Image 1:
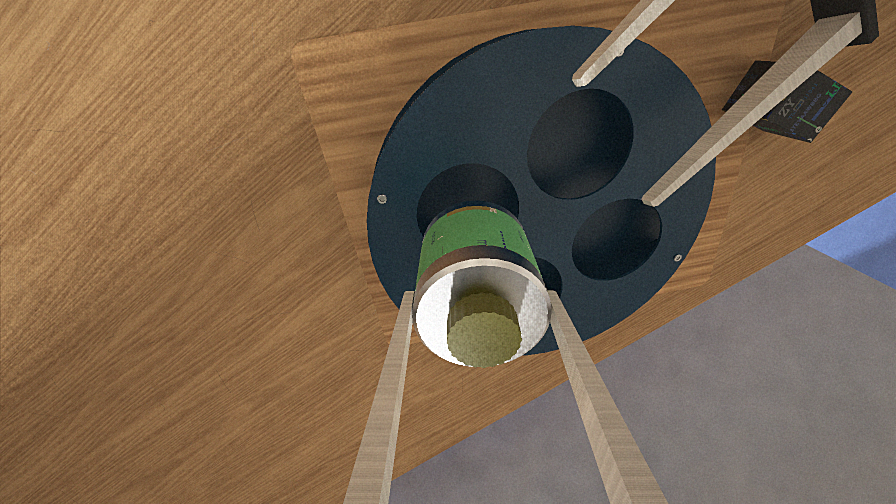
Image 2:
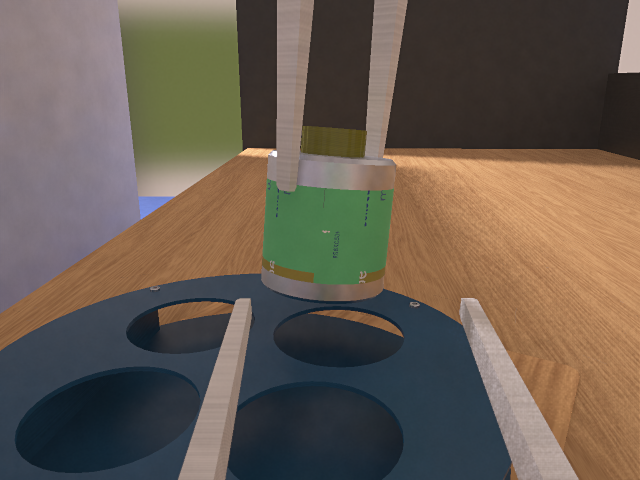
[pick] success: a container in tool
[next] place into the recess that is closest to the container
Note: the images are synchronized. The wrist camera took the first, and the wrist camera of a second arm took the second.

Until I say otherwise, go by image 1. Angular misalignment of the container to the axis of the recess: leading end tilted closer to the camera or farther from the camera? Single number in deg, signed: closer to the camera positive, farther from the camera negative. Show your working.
Leading end at (474, 247)
50 mm back along its center line: (479, 301)
If it were straight, that would be at (493, 301)
The difference has a component of 3.8 px closer to the camera
At about 1.71 px/mm, that's 3.8 / 1.71 = 2.2 mm
Its tail end leans asin(2.2 / 50) = 3° that way, so its leading end points farther from the camera
Answer: -3

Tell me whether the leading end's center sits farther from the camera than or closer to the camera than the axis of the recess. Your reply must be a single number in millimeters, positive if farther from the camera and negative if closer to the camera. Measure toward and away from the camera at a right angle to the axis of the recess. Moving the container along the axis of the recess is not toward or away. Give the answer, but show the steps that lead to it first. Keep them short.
Image 1: leading end at (474, 247), recess at (468, 214)
Image 2: leading end at (321, 285), recess at (338, 333)
Let g be the gap along the axis, d the offset away from image 1's camera, and s the offset to the right in image 1
s ≈ -3.7 mm
In image 1 it looks 18.7 mm out along the axis: 0.44 g + 0.9 d + 0.02 s = 18.7
In image 2 it looks 22.8 mm out along the axis: 0.89 g + 0.14 d - 0.43 s = 22.8
Solving: g = 22.3 mm, d = 10.0 mm
Answer: 10.0

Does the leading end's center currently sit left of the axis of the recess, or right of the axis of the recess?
left
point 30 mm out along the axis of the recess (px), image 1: (477, 237)
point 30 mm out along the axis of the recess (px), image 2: (339, 275)
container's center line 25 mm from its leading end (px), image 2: (326, 235)
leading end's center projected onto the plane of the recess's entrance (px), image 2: (321, 326)
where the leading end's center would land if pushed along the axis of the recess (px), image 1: (468, 229)
